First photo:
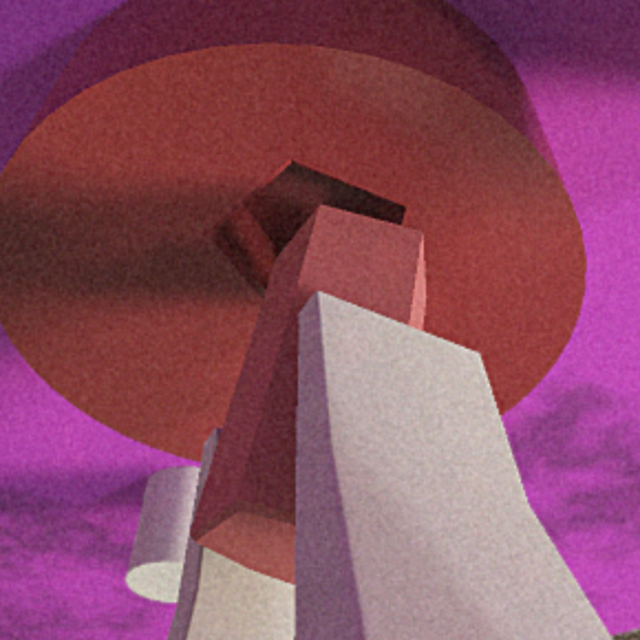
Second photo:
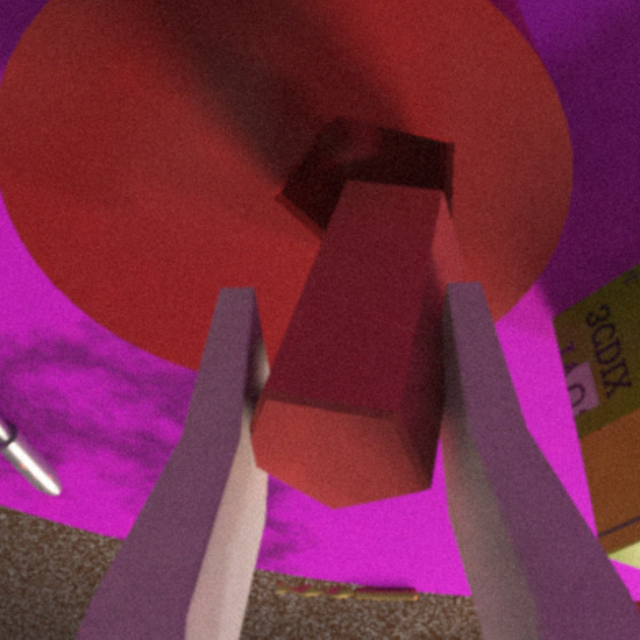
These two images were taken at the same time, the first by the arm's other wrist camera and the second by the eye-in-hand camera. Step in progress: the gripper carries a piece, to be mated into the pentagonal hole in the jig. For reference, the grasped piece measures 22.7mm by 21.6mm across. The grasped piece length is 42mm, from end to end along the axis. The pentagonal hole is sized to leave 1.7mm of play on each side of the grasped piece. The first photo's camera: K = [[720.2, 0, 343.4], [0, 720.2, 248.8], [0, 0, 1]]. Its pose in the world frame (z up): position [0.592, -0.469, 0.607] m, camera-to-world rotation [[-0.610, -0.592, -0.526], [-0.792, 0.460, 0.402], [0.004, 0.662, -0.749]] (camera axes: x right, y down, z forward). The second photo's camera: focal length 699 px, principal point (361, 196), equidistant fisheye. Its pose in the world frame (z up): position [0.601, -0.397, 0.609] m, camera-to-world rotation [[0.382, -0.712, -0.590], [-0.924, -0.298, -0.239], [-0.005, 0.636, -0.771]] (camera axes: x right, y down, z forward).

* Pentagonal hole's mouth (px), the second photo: (371, 193)
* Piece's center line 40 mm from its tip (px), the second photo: (334, 447)
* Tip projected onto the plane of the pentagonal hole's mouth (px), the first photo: (357, 244)
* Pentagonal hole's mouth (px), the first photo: (311, 244)
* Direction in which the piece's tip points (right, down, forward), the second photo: [0.20, -0.55, 0.81]

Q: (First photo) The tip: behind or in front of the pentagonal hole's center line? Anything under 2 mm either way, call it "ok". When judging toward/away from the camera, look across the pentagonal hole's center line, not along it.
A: ok
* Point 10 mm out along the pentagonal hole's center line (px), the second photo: (371, 238)

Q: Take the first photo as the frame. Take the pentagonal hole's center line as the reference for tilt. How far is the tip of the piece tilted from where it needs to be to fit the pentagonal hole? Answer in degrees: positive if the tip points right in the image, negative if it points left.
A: +10°

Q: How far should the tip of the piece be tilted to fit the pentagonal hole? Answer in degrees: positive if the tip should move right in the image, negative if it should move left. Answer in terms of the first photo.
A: -10°

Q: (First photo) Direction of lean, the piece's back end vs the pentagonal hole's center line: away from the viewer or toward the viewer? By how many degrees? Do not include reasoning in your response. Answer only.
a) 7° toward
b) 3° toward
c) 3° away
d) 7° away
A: d
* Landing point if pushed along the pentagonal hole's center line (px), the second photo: (392, 221)

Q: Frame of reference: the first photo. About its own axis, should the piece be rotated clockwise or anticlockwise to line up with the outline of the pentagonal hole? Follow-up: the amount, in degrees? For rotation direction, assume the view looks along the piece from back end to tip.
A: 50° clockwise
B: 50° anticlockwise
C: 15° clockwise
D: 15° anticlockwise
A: C
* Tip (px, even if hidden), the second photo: (393, 235)
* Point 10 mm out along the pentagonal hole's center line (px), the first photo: (308, 293)
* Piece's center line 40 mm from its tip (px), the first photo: (296, 538)
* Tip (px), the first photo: (357, 258)
